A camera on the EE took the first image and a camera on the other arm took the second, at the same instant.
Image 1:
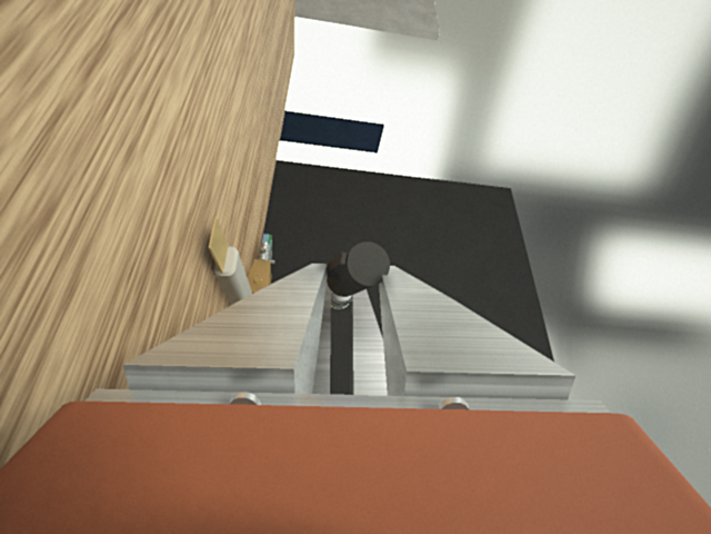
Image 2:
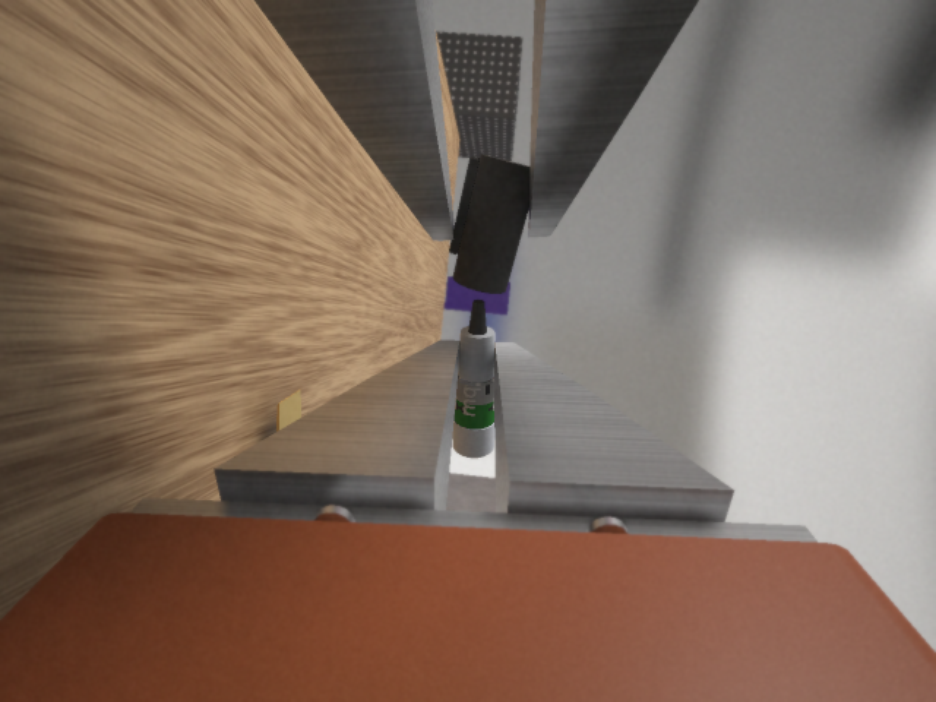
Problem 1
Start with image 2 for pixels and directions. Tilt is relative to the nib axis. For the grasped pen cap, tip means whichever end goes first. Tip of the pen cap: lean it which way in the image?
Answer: Right

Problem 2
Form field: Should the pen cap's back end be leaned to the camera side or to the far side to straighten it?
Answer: The back end should be leaned 2° to the camera side.

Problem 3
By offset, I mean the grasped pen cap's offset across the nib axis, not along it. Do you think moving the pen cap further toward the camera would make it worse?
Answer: No

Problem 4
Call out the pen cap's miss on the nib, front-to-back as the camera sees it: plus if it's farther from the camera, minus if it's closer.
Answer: +3.5 mm
